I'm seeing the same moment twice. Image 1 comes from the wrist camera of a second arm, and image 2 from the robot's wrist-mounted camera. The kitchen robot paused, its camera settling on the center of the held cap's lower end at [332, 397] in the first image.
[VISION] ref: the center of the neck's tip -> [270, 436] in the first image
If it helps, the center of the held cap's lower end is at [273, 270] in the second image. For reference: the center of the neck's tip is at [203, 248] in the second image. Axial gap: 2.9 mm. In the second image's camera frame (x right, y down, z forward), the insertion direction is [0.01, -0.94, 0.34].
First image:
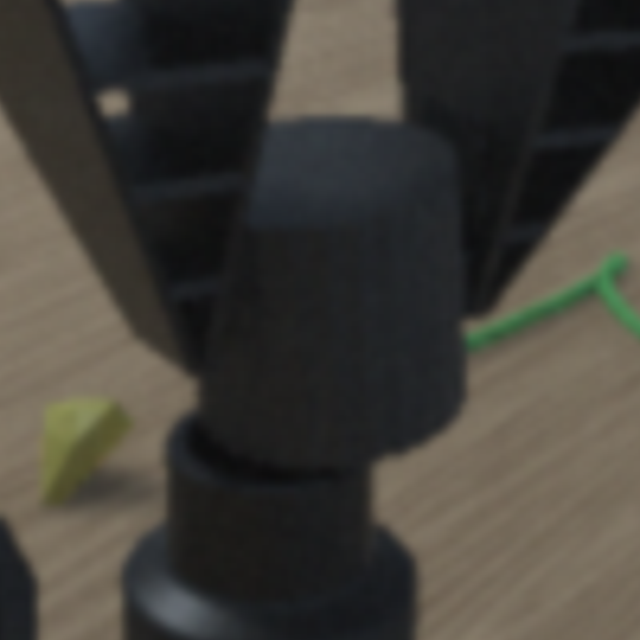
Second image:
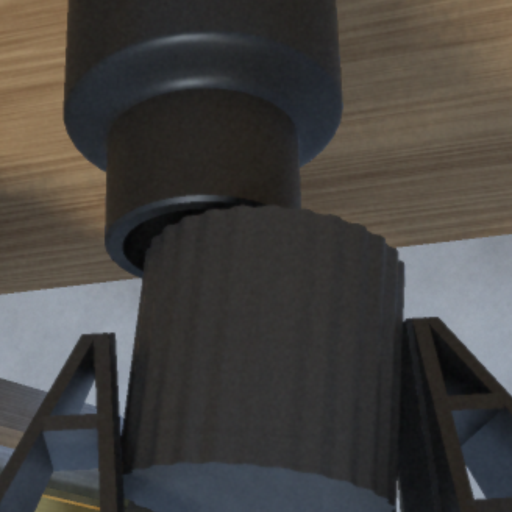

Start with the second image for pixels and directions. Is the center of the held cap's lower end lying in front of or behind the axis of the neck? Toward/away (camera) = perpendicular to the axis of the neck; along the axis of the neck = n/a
Behind
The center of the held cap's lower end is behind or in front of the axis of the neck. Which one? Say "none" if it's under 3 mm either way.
none
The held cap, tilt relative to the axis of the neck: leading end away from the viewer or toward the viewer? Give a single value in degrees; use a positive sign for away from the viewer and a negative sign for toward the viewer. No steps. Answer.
1
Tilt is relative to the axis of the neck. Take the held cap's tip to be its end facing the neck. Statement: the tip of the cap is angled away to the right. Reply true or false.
true
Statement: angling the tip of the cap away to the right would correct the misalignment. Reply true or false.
false
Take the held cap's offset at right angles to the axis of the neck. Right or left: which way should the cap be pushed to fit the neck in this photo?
It should be pushed to the left.
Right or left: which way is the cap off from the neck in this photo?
It's off to the right.
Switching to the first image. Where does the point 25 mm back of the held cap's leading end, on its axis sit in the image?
[317, 205]
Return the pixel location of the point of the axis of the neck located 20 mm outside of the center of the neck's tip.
[271, 279]
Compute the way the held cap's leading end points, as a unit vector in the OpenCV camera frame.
[0.05, 0.81, 0.58]
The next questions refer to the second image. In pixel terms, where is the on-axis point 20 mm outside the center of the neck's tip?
[204, 399]
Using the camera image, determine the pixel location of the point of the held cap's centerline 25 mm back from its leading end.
[256, 462]
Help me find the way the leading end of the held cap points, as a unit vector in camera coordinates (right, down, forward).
[0.12, -0.93, 0.34]
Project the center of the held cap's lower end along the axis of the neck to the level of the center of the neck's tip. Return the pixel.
[272, 249]
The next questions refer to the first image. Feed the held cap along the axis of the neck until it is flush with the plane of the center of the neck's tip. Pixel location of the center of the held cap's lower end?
[332, 419]
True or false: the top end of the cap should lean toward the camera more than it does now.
False
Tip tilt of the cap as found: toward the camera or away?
As found, the tip is tilted 3° away from the camera.
